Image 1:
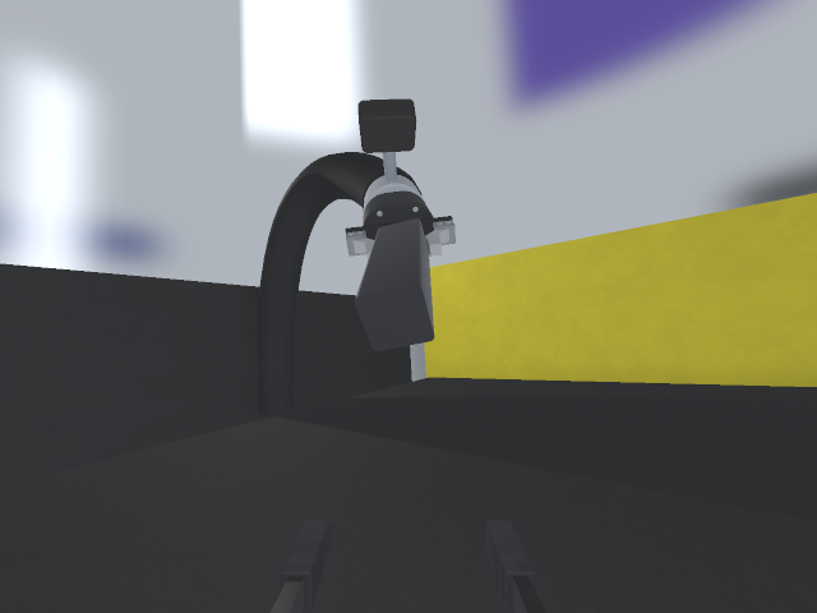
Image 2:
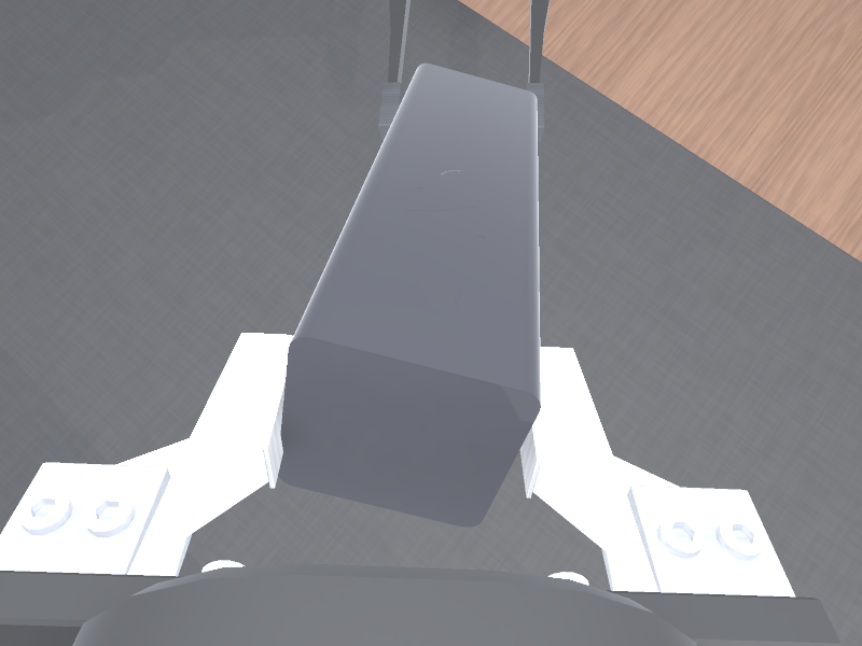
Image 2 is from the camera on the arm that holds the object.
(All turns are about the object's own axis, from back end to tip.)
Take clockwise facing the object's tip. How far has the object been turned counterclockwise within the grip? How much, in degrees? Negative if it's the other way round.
9
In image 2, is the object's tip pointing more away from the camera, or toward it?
away
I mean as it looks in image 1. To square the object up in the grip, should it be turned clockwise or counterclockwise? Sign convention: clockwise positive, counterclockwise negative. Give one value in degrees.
9
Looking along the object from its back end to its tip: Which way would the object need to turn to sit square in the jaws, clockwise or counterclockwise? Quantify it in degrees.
9 degrees counterclockwise
